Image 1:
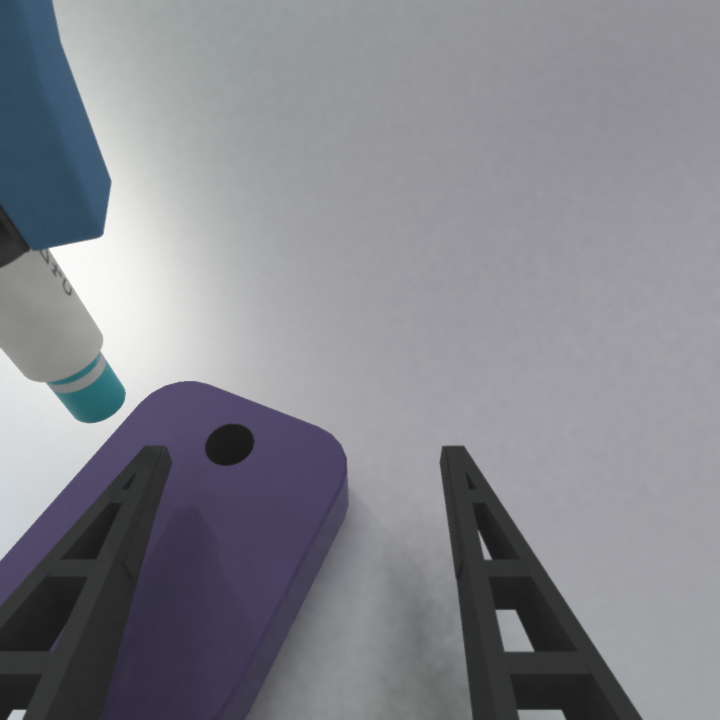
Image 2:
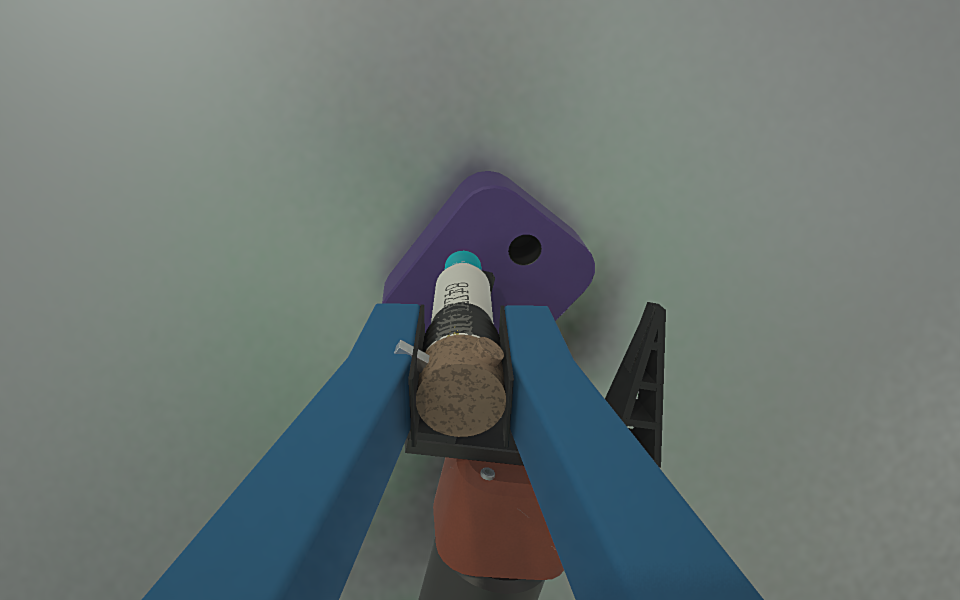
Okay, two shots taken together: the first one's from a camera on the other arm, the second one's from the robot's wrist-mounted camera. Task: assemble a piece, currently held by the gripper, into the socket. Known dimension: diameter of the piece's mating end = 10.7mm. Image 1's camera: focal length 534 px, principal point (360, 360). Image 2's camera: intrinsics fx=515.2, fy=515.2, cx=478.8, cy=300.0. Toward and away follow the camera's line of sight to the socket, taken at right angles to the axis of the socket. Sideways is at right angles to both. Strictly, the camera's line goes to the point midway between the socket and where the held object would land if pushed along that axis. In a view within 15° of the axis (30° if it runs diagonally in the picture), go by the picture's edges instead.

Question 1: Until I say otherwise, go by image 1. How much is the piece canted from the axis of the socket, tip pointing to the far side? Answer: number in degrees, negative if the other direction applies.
-4

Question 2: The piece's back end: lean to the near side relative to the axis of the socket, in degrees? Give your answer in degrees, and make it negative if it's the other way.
-4

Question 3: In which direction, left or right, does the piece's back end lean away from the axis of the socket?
left

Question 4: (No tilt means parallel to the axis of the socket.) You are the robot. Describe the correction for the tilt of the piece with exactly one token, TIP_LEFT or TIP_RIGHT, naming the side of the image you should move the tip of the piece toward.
TIP_LEFT

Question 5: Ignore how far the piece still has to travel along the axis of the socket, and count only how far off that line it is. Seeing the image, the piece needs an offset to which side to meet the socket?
The right

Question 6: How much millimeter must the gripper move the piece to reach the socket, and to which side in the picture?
19.6 mm to the right
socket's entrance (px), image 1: (229, 443)
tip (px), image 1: (100, 402)
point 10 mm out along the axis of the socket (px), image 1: (220, 419)
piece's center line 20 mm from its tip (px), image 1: (48, 331)
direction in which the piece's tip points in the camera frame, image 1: [0.09, 0.67, 0.73]
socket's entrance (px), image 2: (525, 250)
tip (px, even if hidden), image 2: (463, 267)
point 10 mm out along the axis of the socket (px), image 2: (530, 263)
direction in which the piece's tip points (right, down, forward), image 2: [-0.02, -0.45, 0.89]
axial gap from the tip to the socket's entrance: 18.7 mm
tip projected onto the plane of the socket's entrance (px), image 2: (459, 242)
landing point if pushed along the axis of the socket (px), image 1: (130, 451)

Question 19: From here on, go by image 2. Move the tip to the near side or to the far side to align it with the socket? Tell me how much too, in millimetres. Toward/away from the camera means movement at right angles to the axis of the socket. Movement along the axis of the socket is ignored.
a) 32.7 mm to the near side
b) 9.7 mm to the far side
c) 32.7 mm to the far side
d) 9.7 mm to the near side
b

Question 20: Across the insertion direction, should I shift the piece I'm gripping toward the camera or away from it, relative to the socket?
I should shift it away from the camera.
